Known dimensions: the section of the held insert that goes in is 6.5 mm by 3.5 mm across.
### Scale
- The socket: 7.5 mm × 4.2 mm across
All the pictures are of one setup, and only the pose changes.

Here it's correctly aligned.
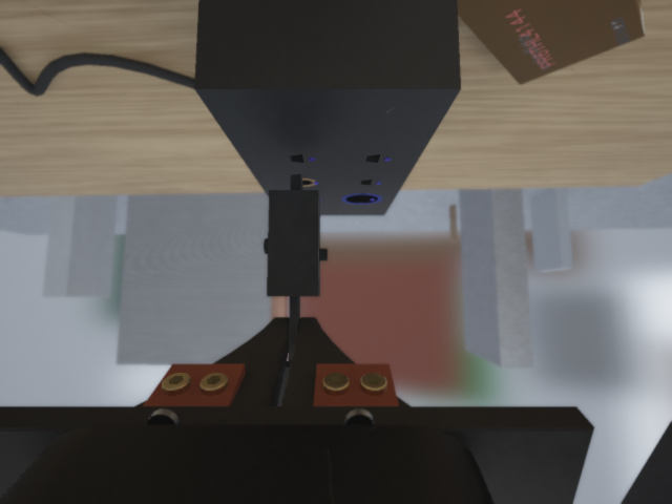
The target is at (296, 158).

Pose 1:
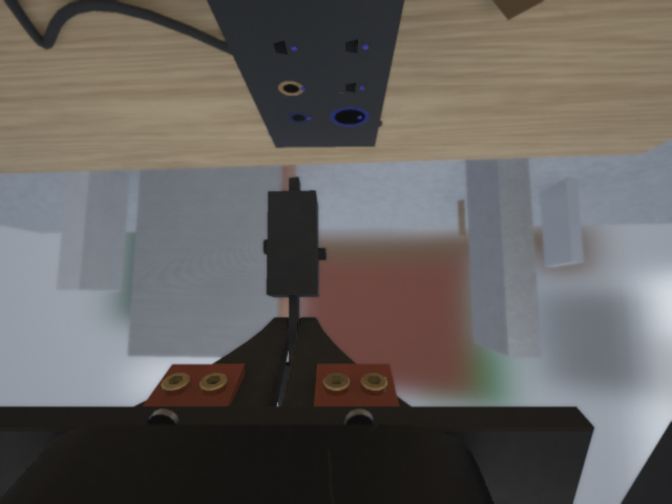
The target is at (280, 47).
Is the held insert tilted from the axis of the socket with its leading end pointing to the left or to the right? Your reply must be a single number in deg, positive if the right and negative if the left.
-1
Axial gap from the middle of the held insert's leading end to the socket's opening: 48.0 mm

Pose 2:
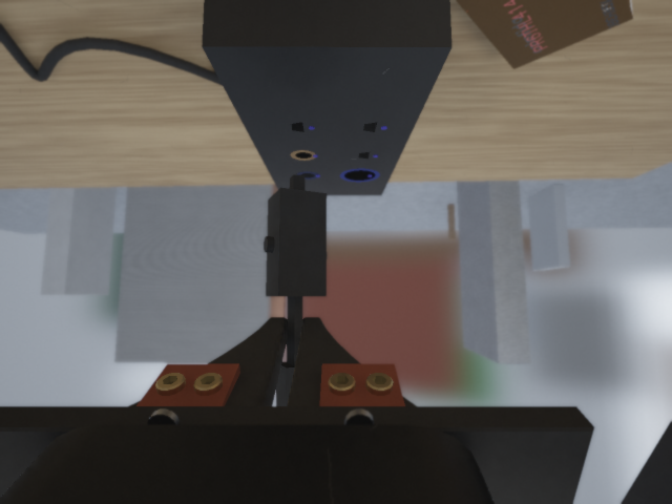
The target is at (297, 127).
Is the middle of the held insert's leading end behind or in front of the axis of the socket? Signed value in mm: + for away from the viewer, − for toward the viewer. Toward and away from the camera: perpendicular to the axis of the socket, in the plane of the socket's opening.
-3.7
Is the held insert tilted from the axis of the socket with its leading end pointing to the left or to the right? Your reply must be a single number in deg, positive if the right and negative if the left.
0
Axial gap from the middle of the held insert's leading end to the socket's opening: 19.1 mm

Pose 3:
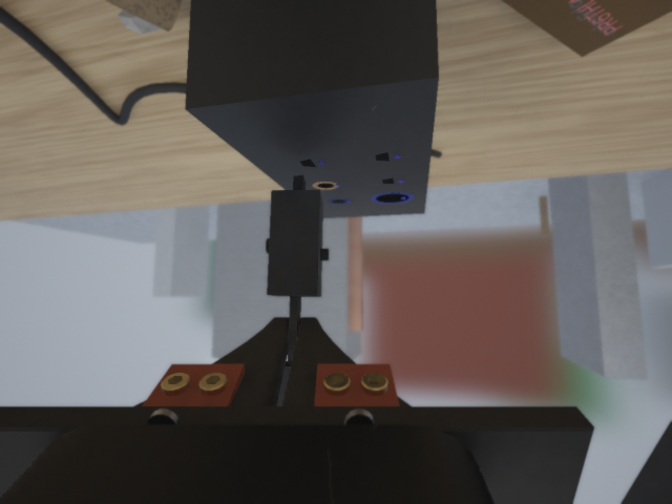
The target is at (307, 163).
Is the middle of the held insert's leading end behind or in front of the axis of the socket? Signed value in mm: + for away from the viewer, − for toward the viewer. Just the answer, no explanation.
-0.7
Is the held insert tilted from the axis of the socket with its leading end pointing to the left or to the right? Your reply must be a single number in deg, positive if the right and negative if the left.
1
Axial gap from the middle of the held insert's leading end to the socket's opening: 5.5 mm

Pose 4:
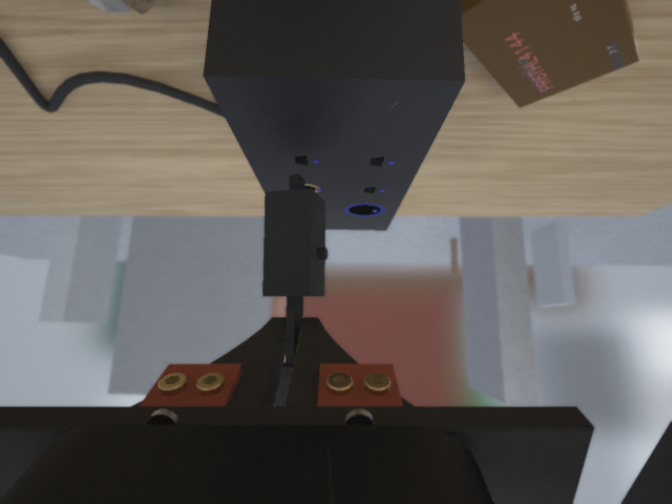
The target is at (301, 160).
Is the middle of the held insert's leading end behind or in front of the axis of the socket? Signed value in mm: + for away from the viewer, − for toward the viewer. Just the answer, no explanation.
-0.2
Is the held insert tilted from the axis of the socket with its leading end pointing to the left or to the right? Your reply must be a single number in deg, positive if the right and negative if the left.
-2
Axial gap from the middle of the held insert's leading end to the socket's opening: 6.1 mm

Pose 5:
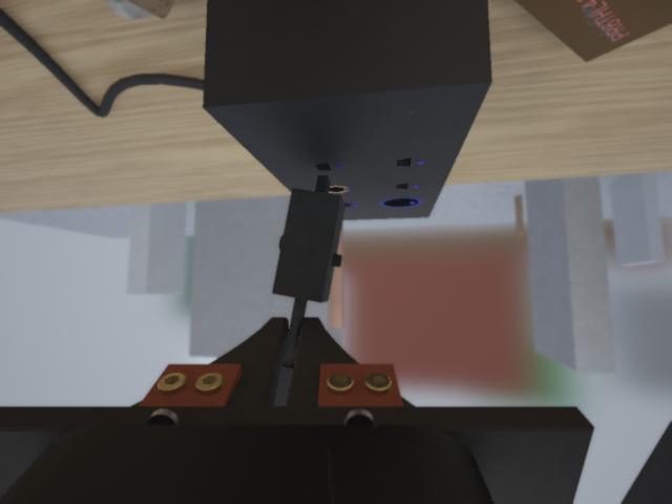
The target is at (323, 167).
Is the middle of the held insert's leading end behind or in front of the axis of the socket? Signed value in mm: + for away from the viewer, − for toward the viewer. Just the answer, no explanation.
2.7
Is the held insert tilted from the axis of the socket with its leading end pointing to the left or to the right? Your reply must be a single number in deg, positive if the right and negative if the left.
10
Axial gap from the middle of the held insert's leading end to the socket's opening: 2.5 mm

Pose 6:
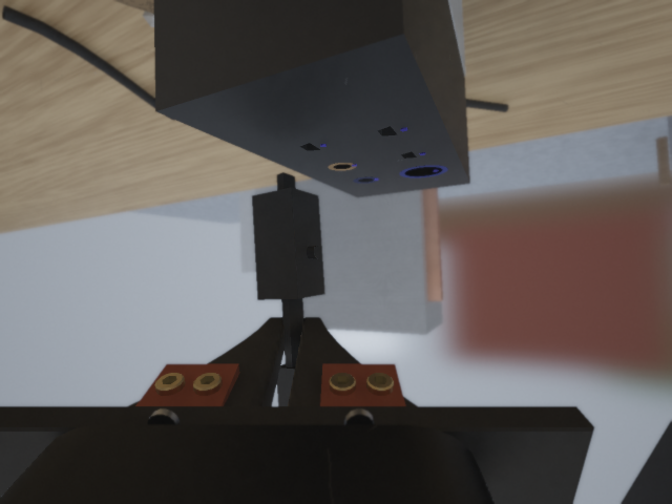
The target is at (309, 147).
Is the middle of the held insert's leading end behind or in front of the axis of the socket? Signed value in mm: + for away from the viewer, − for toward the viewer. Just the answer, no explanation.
3.9
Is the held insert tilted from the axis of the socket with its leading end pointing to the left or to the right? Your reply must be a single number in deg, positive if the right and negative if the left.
-2
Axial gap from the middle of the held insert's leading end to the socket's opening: 7.6 mm

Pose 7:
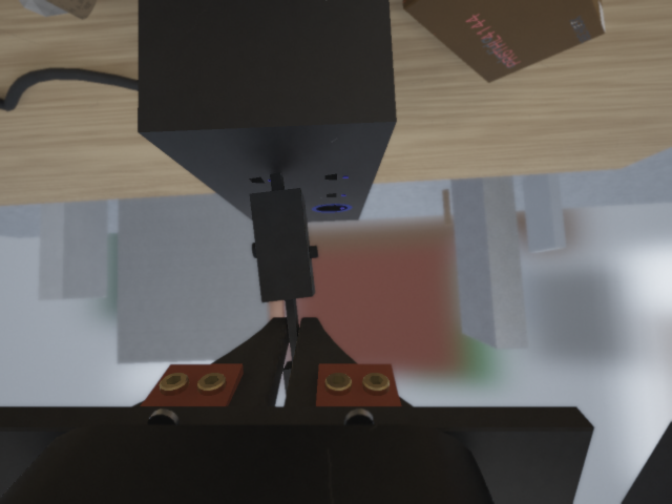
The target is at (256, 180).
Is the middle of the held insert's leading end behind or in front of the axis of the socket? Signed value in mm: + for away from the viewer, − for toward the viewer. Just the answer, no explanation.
-8.6
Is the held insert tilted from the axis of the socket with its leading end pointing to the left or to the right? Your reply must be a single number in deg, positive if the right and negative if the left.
-5
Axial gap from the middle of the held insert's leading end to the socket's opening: 0.8 mm
